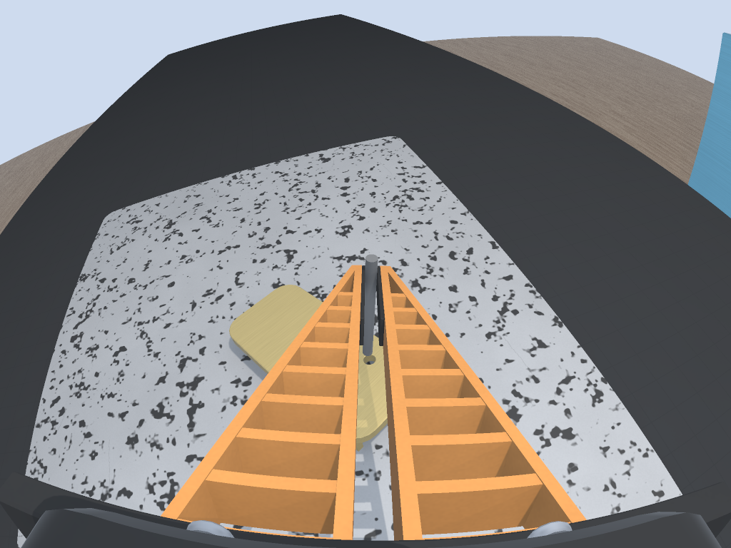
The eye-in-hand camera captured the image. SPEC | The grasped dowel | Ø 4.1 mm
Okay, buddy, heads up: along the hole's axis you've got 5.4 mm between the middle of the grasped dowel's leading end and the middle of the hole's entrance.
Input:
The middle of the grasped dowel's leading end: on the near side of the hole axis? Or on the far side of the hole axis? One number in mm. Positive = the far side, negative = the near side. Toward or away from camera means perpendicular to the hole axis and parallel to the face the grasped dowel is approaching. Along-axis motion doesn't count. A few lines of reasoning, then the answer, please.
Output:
Bottom at (367, 352), hole at (369, 359)
Gap along the axis ≈ 5.4 mm
Pushed straight in, it lands at (368, 359)
Its miss has a component of 0.2 px to the near side
Scale that way ≈ 1.87 px/mm
Offset = 0.2 / 1.87 = 0.1 mm
Final answer: -0.1
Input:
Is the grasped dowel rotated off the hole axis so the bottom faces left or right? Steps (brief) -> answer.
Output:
Bottom at (367, 352)
50 mm back along its center line: (371, 260)
If it were straight, that would be at (351, 260)
The difference has a component of 19.5 px right
At about 3.03 px/mm, that's 19.5 / 3.03 = 6.4 mm
Its rear end leans asin(6.4 / 50) = 7° that way, so its bottom points left
Final answer: left
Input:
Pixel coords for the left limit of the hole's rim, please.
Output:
(363, 360)
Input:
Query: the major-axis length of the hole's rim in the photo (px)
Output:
12
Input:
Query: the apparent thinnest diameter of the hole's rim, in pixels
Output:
10
